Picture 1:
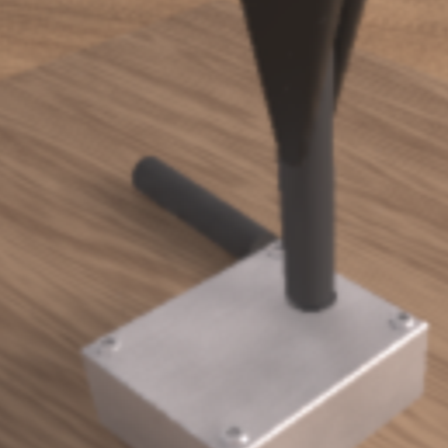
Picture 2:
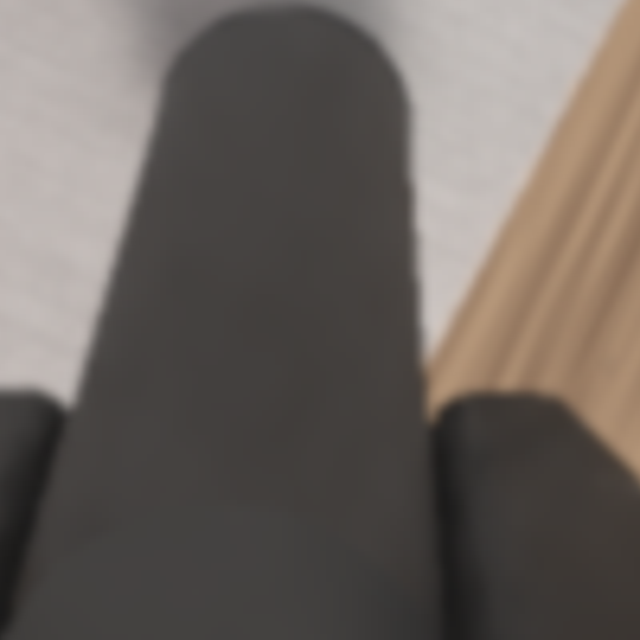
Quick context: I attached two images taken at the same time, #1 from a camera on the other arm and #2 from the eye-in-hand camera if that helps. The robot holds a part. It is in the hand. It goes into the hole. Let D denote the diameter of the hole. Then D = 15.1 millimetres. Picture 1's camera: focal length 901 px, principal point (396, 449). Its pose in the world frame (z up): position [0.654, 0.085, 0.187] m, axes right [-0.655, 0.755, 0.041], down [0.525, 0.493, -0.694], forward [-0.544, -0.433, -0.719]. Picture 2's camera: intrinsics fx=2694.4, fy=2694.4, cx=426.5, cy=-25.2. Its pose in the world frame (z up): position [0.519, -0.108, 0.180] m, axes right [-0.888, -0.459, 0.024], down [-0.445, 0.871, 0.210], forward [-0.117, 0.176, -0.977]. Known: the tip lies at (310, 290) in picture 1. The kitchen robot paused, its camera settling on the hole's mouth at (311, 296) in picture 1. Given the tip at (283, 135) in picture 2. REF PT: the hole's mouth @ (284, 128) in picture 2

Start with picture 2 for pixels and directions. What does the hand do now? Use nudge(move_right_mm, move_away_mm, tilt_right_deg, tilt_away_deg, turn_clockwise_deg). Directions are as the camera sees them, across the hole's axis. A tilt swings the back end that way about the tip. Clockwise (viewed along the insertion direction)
nudge(0.0, 0.1, 0, 0, 0)
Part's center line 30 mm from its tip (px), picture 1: (306, 198)
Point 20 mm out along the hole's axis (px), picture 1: (309, 237)
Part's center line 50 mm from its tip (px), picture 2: (246, 473)
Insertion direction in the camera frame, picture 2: [-0.02, -0.21, 0.98]
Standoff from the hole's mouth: 2.1 mm
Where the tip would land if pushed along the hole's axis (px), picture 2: (284, 126)
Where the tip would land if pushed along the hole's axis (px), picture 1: (310, 296)
